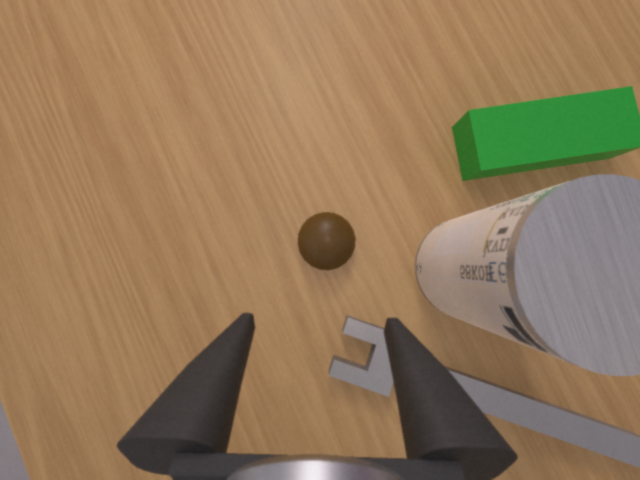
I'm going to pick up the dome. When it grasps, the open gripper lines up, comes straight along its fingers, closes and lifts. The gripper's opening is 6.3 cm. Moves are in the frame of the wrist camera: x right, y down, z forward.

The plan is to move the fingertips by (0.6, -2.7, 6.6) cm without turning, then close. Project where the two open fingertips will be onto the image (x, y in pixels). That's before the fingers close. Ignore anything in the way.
(283, 256) and (372, 259)

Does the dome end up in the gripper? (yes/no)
no
